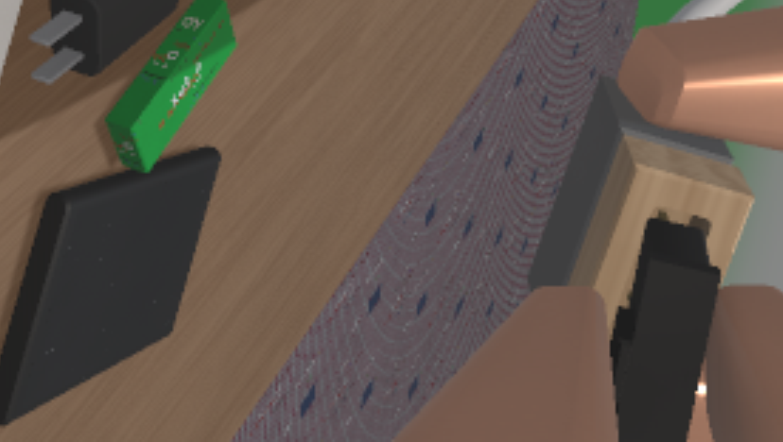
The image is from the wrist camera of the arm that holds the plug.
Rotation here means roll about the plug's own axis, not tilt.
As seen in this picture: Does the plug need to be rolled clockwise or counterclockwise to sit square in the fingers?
counterclockwise

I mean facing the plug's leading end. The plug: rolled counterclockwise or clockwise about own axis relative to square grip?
counterclockwise

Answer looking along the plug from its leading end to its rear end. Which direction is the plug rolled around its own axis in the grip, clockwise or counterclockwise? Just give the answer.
counterclockwise

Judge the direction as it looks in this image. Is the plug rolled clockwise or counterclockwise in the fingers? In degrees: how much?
clockwise, 12°
